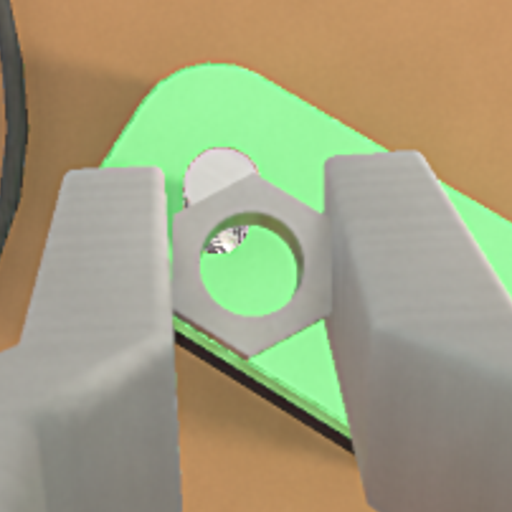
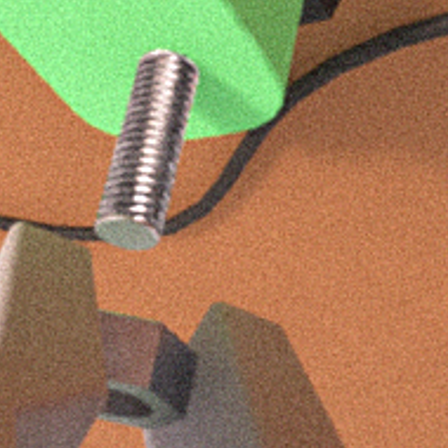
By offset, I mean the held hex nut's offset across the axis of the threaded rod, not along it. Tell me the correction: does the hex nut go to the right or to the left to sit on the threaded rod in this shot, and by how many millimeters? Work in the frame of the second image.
To the left, 2.6 millimeters
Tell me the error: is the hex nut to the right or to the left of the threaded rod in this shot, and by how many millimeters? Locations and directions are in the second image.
To the right, 2.6 millimeters
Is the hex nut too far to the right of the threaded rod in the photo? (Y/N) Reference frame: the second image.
Y
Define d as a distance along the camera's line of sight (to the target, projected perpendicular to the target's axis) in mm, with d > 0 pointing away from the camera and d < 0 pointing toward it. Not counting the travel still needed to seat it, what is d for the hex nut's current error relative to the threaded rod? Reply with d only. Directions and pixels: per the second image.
-10.8
